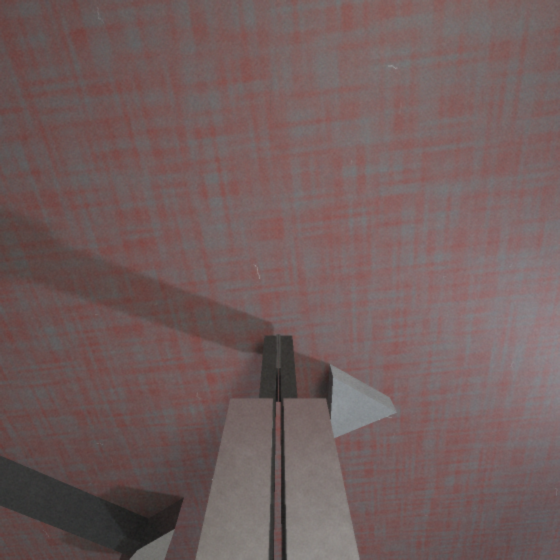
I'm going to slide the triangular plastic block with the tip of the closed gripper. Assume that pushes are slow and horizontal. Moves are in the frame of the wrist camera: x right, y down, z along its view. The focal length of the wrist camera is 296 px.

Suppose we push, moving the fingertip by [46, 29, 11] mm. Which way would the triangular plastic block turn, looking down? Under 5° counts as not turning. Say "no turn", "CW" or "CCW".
CW

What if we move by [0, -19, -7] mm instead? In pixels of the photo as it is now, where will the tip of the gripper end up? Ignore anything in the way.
[278, 318]

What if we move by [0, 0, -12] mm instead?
[278, 354]

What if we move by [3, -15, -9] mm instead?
[284, 326]

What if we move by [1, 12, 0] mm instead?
[279, 368]
